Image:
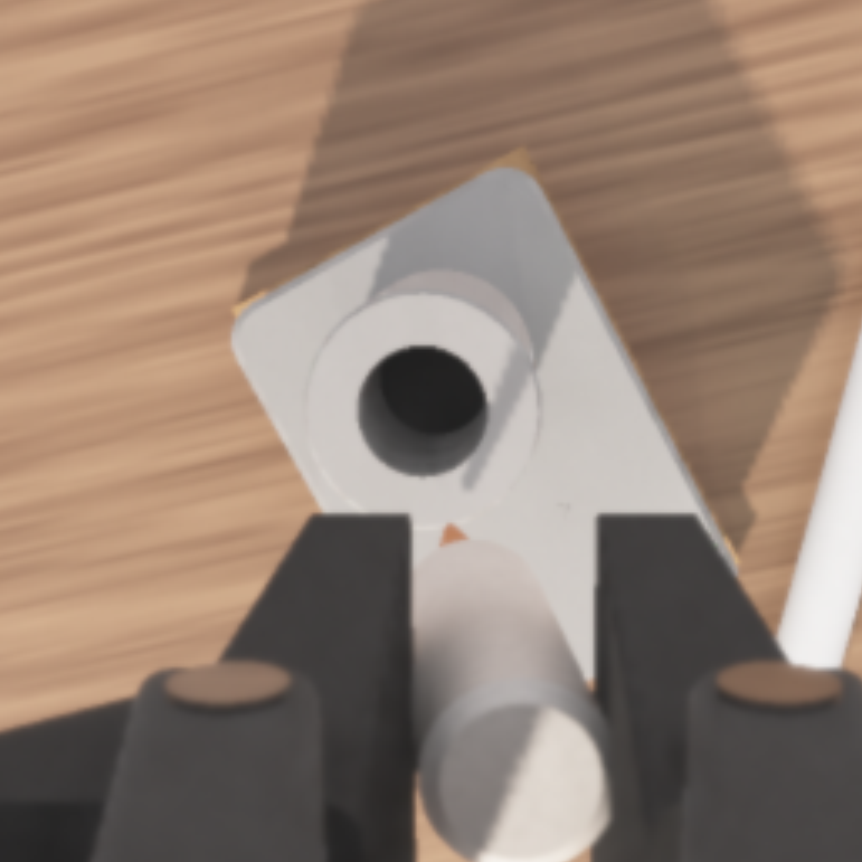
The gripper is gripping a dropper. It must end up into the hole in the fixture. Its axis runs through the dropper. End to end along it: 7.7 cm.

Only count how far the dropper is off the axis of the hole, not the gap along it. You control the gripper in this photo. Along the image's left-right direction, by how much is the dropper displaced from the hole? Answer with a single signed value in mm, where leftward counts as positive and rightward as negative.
-2.4 mm
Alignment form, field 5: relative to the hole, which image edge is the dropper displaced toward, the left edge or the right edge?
Right edge
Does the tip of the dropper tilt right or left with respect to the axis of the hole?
Left
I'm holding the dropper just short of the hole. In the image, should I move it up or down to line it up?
up
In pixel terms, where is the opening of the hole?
(422, 411)
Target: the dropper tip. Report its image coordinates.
(450, 531)
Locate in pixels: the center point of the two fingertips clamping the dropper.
(503, 699)
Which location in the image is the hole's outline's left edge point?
(356, 411)
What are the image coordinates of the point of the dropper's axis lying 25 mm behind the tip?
(465, 584)
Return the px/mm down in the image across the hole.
11.9
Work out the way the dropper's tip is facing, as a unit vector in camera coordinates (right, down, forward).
[-0.07, -0.24, 0.97]
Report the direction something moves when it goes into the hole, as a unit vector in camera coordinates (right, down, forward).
[0.00, -0.24, 0.97]
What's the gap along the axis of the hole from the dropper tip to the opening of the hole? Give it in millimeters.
Hard to tell when looking along the axis: roughly 0 to 18 mm. A side view would settle it.
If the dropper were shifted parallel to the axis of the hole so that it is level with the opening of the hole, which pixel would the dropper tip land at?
(451, 526)
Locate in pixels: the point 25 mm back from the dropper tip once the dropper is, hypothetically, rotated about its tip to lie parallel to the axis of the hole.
(442, 584)
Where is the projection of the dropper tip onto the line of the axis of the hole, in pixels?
(421, 414)
